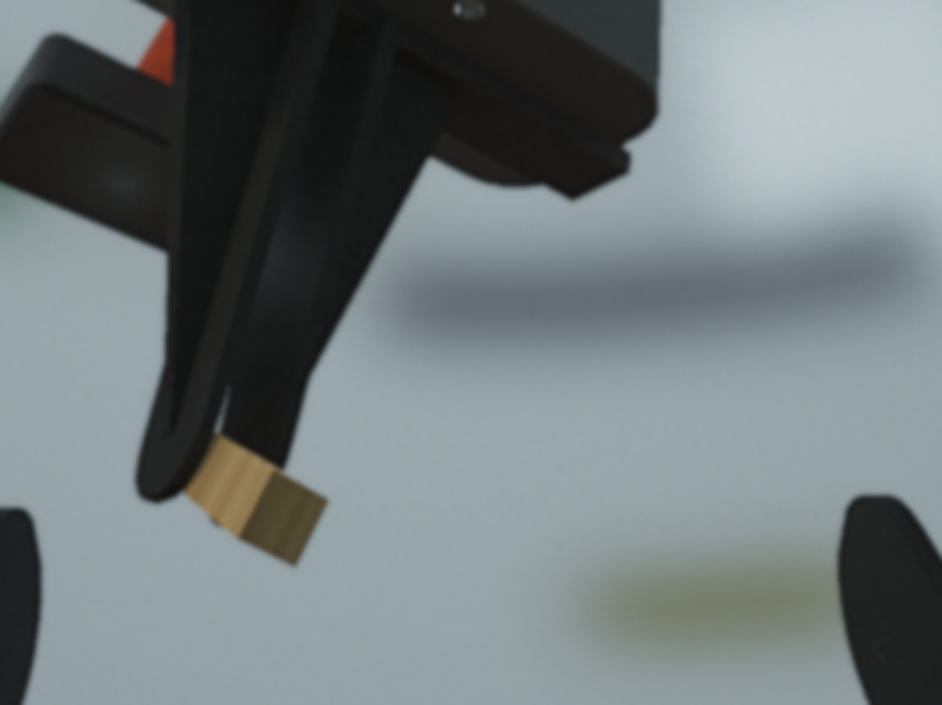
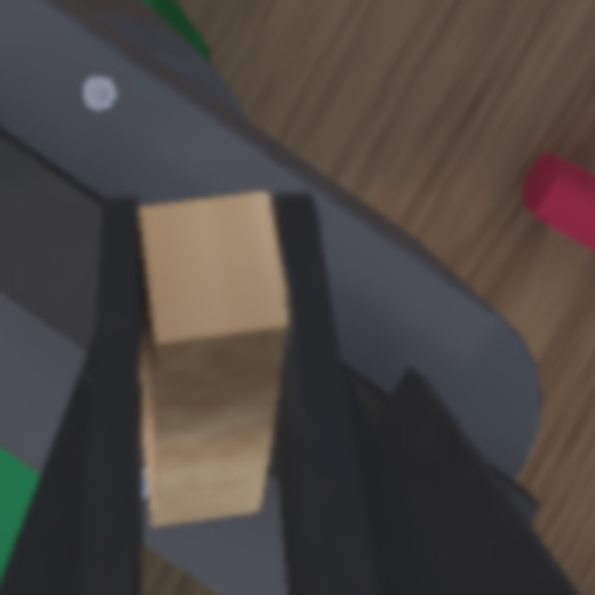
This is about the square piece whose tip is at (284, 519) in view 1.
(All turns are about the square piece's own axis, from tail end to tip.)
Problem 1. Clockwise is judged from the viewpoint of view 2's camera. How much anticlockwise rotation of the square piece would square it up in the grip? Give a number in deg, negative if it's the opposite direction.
-7
